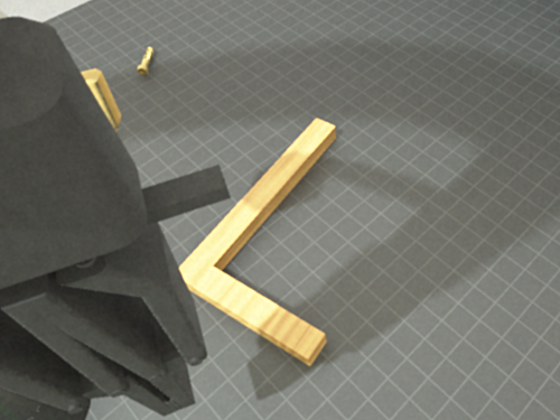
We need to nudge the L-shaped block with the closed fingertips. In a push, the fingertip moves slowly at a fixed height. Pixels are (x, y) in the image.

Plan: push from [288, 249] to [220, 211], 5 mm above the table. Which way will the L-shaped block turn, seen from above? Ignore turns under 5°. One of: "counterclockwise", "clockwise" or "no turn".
no turn
